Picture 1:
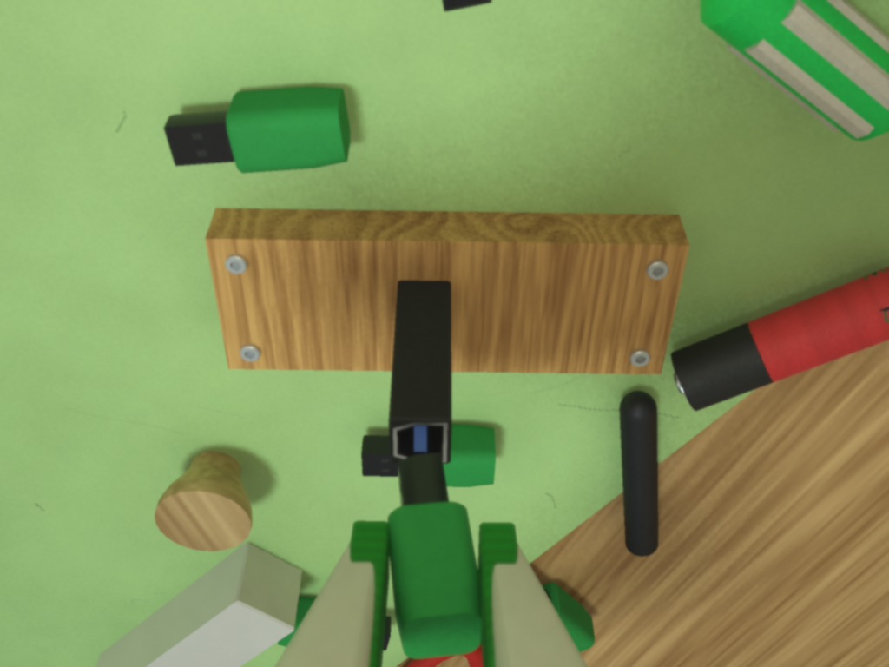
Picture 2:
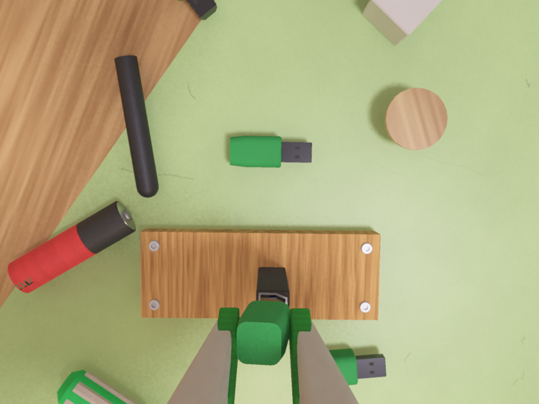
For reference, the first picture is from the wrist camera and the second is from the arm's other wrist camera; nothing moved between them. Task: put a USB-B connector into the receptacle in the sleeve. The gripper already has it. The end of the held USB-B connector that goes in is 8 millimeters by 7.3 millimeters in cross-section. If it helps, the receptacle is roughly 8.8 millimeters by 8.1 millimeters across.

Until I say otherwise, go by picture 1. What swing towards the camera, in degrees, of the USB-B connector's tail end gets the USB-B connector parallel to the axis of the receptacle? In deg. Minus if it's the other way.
0
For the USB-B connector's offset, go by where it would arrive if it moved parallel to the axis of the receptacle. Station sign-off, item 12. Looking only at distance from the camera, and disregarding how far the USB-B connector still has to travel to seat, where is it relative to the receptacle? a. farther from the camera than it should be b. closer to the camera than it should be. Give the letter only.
a
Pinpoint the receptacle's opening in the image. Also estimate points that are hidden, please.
[420, 442]
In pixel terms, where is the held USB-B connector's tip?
[419, 469]
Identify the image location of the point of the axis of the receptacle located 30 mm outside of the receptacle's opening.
[415, 590]
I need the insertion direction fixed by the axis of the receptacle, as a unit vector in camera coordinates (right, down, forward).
[0.00, -0.65, 0.76]
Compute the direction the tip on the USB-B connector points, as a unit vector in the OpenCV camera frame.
[-0.12, -0.65, 0.75]
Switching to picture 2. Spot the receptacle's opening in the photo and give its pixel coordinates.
[272, 308]
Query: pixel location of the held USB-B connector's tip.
[273, 310]
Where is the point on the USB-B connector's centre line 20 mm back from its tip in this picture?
[264, 329]
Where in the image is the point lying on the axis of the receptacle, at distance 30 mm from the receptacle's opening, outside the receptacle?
[274, 338]
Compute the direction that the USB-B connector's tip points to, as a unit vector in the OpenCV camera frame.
[0.12, -0.06, 0.99]
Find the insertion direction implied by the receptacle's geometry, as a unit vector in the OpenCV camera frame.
[-0.01, -0.07, 1.00]
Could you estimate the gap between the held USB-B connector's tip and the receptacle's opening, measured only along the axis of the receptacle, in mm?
5.4
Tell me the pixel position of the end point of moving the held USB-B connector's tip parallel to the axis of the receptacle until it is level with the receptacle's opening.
[272, 305]
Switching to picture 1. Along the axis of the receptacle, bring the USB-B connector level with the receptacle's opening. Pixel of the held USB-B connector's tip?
[420, 445]
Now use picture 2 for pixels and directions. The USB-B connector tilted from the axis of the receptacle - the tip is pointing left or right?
right
